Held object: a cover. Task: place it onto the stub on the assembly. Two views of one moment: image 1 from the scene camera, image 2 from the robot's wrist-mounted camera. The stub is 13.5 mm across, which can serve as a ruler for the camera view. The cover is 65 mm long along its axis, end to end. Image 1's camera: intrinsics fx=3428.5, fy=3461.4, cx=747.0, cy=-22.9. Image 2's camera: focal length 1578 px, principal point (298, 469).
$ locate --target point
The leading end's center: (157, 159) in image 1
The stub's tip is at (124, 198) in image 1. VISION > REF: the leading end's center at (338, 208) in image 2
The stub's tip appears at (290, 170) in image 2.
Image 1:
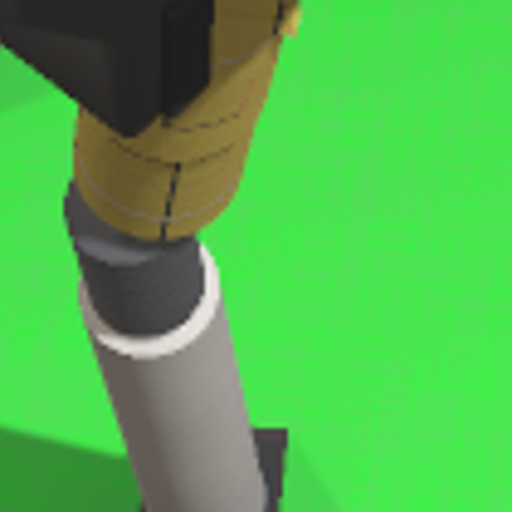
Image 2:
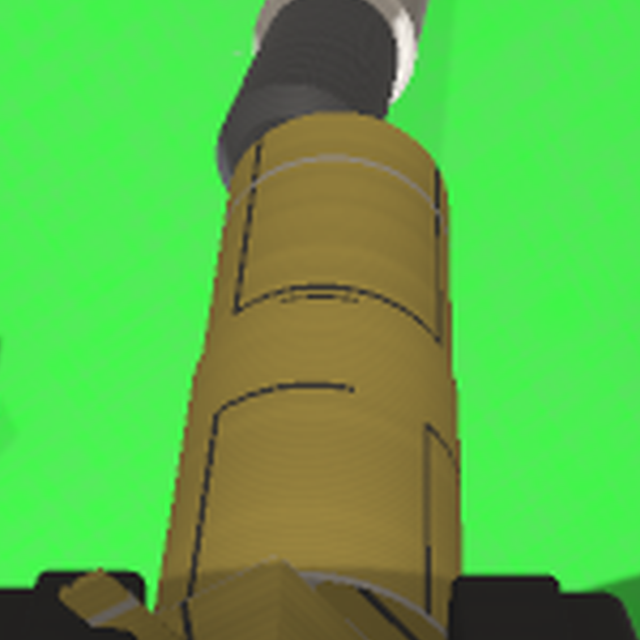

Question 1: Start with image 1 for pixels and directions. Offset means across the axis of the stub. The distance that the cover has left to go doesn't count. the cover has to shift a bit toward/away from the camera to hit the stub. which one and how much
toward, 1.7 mm

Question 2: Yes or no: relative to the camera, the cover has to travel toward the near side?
Yes

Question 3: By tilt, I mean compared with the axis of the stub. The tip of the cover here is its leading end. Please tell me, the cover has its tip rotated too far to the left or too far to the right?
Too far to the left.

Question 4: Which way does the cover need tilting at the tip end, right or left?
Right
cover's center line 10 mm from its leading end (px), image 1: (164, 126)
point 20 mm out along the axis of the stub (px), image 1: (105, 127)
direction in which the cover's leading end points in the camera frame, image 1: [-0.23, 0.39, 0.89]
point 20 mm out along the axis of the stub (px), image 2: (249, 282)
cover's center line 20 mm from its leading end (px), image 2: (327, 361)
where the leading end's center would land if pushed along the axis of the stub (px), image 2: (344, 187)
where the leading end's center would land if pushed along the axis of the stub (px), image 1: (161, 173)

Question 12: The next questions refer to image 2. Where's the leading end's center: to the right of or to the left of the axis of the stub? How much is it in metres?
0.0047 m right

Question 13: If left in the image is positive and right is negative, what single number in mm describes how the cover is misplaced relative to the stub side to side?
-4.7 mm
